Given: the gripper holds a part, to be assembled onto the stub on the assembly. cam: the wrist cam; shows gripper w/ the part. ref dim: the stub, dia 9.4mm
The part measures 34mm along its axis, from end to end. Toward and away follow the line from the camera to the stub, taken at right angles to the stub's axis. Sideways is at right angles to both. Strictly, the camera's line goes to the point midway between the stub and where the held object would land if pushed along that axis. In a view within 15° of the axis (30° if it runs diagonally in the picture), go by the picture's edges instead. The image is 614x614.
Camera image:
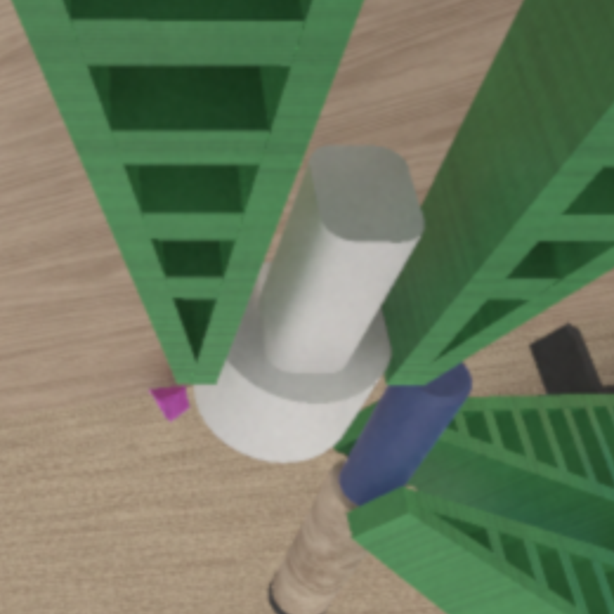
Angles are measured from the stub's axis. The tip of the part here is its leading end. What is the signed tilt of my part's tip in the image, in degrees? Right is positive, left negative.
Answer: -4°
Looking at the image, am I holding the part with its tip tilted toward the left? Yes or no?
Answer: Yes
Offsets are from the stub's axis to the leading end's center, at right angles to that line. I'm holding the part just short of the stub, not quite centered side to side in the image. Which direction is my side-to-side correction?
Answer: Rightward.
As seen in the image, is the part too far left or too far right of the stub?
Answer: Too far left
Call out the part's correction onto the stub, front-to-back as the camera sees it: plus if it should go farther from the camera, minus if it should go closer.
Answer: +14 mm
